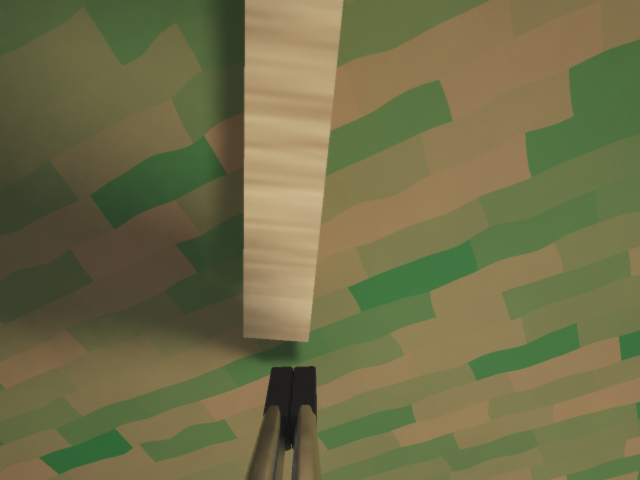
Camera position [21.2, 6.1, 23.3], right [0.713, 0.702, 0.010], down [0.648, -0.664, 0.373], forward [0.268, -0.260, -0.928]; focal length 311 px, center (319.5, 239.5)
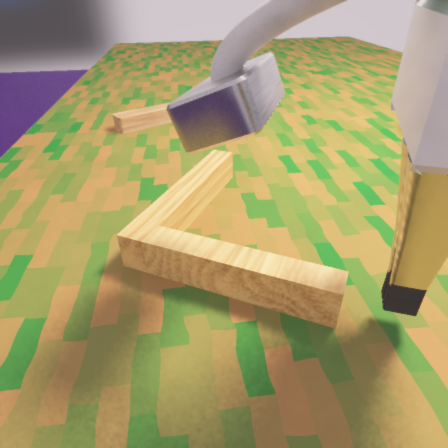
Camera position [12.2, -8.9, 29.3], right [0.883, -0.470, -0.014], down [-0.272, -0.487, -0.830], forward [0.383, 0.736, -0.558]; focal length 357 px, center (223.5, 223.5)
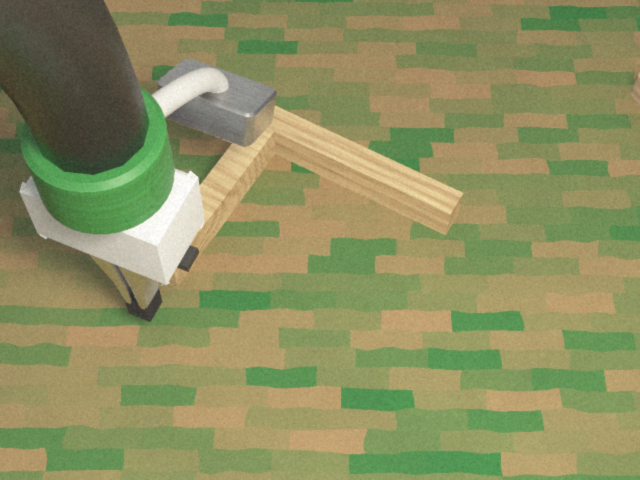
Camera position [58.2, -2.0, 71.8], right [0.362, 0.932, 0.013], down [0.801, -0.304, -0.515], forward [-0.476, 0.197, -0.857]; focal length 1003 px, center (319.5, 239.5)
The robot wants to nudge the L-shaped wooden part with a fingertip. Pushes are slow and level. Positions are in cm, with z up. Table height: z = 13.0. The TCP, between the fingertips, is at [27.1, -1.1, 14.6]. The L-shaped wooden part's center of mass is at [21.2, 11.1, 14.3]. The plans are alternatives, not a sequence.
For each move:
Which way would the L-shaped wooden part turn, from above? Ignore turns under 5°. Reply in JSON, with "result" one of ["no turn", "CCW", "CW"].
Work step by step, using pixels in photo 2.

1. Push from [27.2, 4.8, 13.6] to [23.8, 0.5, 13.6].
Center of mass: [206, 227]
Path: [324, 257] to [329, 318]
Looking along the push, its line passes 8.6 cm left of the center of mass.
Pushing on the left turns it clockwise.
Answer: {"result": "CW"}

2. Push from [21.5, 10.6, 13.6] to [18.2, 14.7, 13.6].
Center of mass: [206, 227]
Path: [213, 237] to [153, 222]
The line of the push goes through the center of mass.
That leaves almost no lever to turn it.
Answer: {"result": "no turn"}

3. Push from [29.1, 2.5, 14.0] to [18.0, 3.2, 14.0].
Center of mass: [206, 227]
Path: [371, 263] to [217, 318]
Looking along the push, its line passes 8.1 cm left of the center of mass.
Pushing on the left turns it clockwise.
Answer: {"result": "CW"}

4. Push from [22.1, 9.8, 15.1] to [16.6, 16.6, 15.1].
Center of mass: [206, 227]
Path: [225, 224] to [123, 201]
Looking along the push, its line passes 0.1 cm left of the center of mass.
That leaves almost no lever to turn it.
Answer: {"result": "no turn"}

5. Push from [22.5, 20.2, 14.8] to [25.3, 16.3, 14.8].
Center of mass: [206, 227]
Path: [177, 171] to [222, 180]
Looking along the push, its line passes 6.4 cm left of the center of mass.
Pushing on the left turns it clockwise.
Answer: {"result": "CW"}

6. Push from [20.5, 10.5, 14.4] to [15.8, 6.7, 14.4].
Center of mass: [206, 227]
Path: [201, 233] to [157, 287]
Looking along the push, its line passes 0.1 cm left of the center of mass.
That leaves almost no lever to turn it.
Answer: {"result": "no turn"}

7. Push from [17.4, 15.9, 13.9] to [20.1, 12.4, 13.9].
Center of mass: [206, 227]
Path: [138, 215] to [186, 227]
The line of the push goes through the center of mass.
That leaves almost no lever to turn it.
Answer: {"result": "no turn"}
